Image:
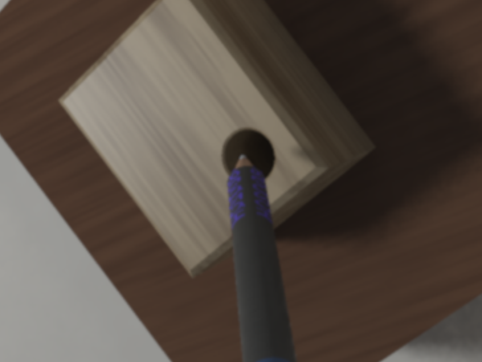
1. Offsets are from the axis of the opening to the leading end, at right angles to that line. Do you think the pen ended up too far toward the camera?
Yes

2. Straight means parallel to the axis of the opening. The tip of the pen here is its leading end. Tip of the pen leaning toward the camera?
No

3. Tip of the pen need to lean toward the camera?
Yes

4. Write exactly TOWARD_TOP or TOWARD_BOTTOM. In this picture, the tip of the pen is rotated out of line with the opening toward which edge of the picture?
TOWARD_TOP
